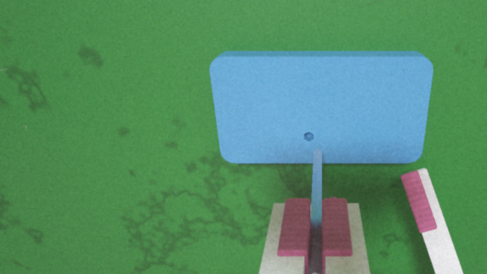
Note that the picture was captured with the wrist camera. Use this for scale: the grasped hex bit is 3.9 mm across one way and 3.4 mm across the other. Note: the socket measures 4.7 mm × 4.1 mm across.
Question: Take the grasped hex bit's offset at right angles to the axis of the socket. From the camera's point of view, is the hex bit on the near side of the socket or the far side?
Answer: The far side.
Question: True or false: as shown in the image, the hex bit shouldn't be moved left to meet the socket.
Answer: False
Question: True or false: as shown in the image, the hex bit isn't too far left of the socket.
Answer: True
